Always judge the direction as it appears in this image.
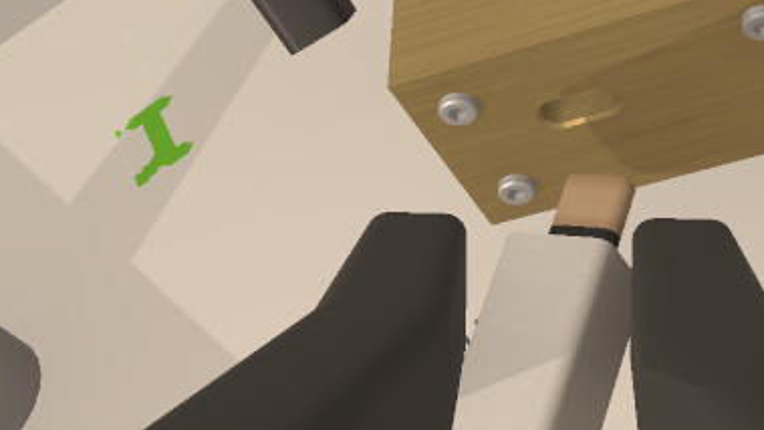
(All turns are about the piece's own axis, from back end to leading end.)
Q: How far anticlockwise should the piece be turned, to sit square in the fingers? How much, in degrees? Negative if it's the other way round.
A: -25
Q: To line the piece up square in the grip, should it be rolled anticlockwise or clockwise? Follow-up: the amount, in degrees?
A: Clockwise, 25 degrees
